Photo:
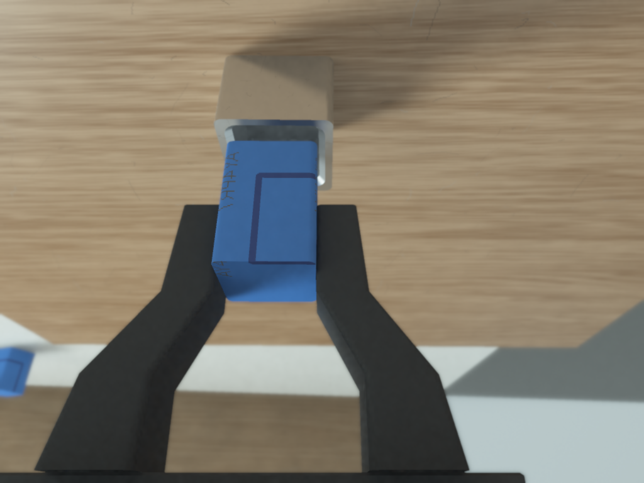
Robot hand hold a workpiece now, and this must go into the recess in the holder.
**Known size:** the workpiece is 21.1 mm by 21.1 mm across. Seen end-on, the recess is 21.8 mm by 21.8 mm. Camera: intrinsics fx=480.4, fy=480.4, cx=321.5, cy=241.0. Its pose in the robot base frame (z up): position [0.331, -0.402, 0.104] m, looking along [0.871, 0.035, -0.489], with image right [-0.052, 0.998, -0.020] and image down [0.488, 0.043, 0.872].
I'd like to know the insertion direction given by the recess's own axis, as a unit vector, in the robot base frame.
[0.00, 0.00, -1.00]
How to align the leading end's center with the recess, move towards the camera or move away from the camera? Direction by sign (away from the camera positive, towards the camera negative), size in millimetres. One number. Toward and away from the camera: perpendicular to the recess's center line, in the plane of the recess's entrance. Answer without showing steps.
4
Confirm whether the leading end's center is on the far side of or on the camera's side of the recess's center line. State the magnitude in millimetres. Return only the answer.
Camera's side, 4 mm
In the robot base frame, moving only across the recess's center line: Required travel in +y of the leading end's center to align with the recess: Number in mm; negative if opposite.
0
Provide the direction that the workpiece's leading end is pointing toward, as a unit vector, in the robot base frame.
[0.00, -0.02, -1.00]
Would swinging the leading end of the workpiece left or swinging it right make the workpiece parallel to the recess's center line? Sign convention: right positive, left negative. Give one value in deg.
1
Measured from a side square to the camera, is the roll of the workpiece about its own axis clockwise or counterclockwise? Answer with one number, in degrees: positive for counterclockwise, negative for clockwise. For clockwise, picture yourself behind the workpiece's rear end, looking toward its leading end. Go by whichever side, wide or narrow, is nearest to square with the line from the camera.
7
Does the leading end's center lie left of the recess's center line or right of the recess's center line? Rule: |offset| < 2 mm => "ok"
ok
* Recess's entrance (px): (277, 158)
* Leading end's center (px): (275, 169)
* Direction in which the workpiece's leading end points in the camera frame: [0.00, -0.87, 0.49]
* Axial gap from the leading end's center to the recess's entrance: 7 mm
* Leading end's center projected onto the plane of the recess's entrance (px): (277, 148)
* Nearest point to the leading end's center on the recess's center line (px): (276, 179)
